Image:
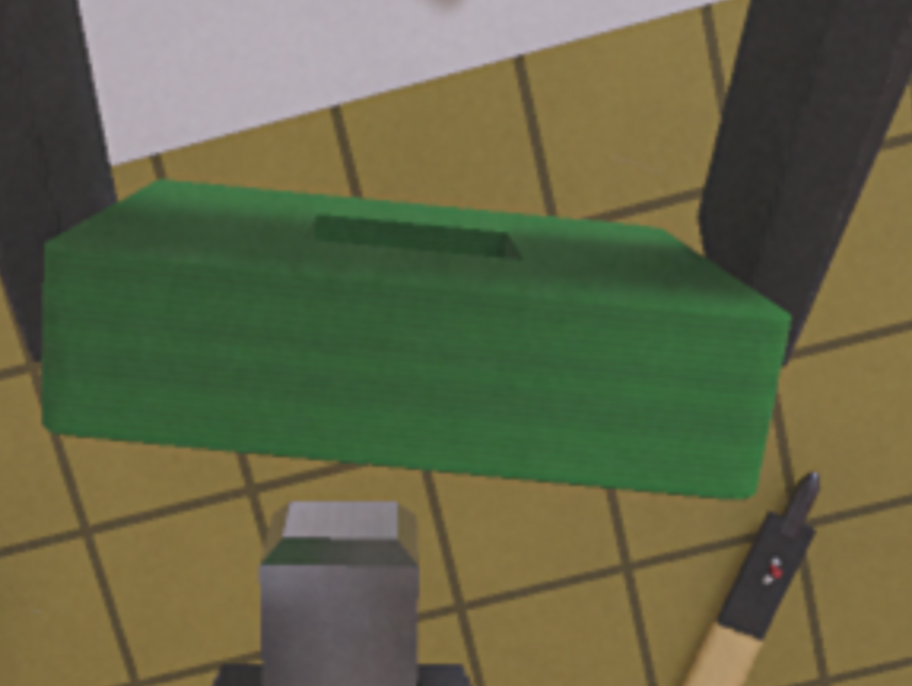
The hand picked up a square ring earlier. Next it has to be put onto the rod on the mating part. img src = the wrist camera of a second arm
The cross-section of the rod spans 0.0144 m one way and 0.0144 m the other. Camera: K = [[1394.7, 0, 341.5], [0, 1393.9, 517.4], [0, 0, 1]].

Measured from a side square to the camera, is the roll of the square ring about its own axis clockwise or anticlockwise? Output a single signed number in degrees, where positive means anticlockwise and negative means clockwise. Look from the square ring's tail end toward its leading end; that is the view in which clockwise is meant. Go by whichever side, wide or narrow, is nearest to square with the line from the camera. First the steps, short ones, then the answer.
Across its leading end, its midline runs from (104,356) to (689,413)
Square to the camera, that would run from (106,355) to (691,415)
So it's rolled about 2° anticlockwise
Final answer: +2
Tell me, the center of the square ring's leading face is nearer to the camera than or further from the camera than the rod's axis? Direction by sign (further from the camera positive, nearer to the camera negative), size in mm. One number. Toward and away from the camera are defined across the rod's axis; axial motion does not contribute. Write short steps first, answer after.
Leading end at (397,384), rod at (341,519)
Gap along the axis ≈ 15.6 mm
Pushed straight on, it lands at (394,559)
Its miss has a component of 40.6 px nearer to the camera
Scale that way ≈ 3.73 px/mm
Offset = 40.6 / 3.73 = 10.9 mm
Final answer: -10.9
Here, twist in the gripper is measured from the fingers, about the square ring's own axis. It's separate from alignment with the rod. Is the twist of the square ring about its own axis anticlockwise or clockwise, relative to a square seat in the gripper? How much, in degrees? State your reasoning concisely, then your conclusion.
Across its leading end, its midline runs from (104,356) to (689,413)
Square in the fingers, that would run from (104,356) to (689,413)
So it's rolled about 0°
Final answer: 0°
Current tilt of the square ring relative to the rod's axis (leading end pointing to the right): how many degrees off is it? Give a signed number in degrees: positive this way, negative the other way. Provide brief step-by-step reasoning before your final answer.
Leading end at (397,384)
10 mm back along its center line: (409,265)
If it were straight, that would be at (398,264)
The difference has a component of 11.1 px to the right
At about 12.34 px/mm, that's 11.1 / 12.34 = 0.9 mm
Its tail end leans asin(0.9 / 10) = 5° that way, so its leading end points to the left
Final answer: -5
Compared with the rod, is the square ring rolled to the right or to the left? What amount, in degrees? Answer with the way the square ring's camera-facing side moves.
0°
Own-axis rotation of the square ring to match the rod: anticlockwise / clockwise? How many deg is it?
0°
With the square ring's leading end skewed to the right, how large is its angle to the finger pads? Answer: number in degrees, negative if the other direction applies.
-5
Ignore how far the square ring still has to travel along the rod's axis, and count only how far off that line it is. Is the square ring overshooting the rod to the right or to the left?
right
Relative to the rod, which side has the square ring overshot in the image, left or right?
Right
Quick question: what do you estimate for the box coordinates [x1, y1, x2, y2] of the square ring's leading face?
[32, 304, 763, 505]
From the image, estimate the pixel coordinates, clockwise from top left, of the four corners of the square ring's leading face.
(152,304), (640,351), (763,505), (32,434)
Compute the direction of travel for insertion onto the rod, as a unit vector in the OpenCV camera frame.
[0.00, 0.95, 0.33]
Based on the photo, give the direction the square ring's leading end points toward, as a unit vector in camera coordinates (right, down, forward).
[-0.09, 0.94, 0.32]
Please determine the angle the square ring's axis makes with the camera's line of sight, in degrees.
77°
